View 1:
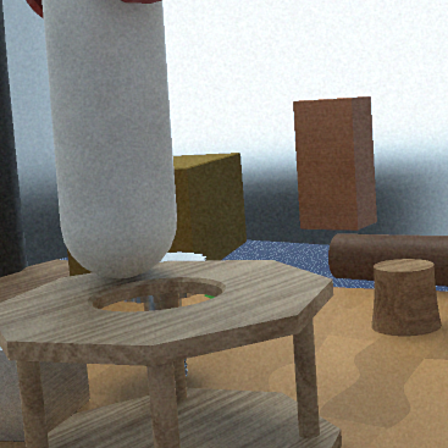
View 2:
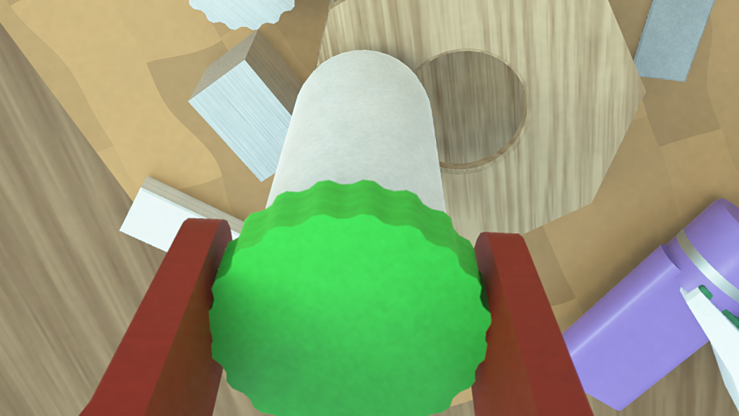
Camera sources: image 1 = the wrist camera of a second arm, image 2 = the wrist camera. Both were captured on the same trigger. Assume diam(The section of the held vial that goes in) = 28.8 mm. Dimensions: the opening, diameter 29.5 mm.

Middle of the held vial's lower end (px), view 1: (123, 276)
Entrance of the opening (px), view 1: (157, 293)
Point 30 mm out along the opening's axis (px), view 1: (146, 163)
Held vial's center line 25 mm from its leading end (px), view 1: (116, 178)
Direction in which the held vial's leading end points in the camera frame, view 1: [0.05, 0.99, 0.11]
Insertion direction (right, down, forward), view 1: [0.06, 0.99, 0.14]
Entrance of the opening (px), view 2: (462, 114)
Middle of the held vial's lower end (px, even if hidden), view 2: (364, 95)
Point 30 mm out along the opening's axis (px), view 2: (478, 178)
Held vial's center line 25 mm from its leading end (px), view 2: (361, 142)
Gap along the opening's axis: 0.2 mm
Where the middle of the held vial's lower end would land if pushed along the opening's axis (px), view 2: (364, 95)
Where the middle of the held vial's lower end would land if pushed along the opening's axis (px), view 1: (123, 277)
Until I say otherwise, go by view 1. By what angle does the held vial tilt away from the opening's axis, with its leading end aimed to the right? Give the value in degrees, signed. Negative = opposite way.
-1
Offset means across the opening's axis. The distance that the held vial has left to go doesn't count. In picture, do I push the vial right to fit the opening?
Yes
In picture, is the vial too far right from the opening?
No
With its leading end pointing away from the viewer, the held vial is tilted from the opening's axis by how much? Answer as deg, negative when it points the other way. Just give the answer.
-1
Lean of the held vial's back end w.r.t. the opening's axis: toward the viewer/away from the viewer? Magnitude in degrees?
1° away
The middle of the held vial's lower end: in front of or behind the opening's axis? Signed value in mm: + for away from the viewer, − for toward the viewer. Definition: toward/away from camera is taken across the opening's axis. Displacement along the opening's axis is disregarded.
+21.6
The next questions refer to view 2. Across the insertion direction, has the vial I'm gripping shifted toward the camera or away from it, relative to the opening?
It has shifted toward the camera.
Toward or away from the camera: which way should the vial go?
Away from the camera
